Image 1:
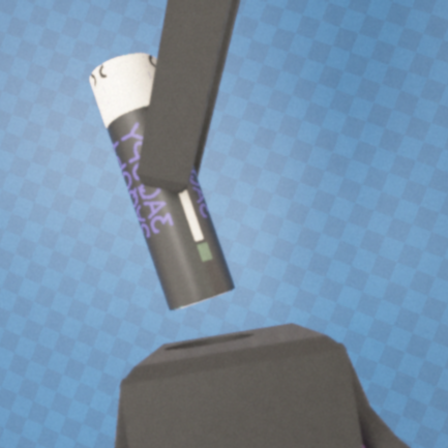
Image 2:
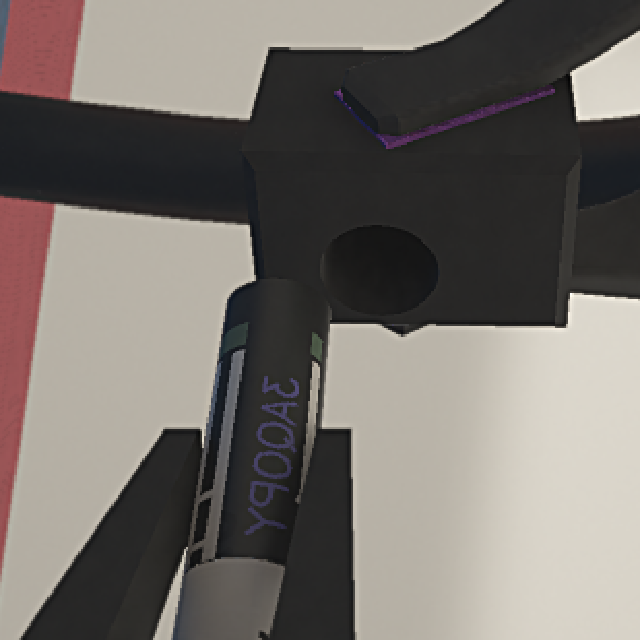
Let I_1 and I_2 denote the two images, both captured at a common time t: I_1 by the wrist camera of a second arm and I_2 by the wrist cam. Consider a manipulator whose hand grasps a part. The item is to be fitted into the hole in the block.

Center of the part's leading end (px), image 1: [203, 300]
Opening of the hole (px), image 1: [209, 341]
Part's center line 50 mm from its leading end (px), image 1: [123, 69]
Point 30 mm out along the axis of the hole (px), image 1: [183, 179]
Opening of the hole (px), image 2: [379, 271]
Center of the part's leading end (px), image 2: [279, 308]
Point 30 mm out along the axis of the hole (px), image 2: [363, 435]
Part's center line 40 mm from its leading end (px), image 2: [244, 593]
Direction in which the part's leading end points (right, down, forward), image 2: [0.00, -0.70, 0.72]
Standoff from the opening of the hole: 7.5 mm
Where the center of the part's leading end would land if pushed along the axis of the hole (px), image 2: [286, 272]
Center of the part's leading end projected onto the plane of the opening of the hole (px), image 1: [208, 337]
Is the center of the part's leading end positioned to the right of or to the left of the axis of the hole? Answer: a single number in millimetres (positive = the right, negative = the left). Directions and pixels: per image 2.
-13.0
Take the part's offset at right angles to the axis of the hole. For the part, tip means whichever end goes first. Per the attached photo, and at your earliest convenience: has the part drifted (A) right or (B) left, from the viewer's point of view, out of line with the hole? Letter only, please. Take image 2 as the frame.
B
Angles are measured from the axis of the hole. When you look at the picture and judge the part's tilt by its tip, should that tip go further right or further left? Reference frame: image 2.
The tip should go further right.
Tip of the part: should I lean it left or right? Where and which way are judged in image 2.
Right.
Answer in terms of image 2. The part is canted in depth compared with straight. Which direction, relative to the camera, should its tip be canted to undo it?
Away from the camera
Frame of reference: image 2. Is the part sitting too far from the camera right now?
Yes
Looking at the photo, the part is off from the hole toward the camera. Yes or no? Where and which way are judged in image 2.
No
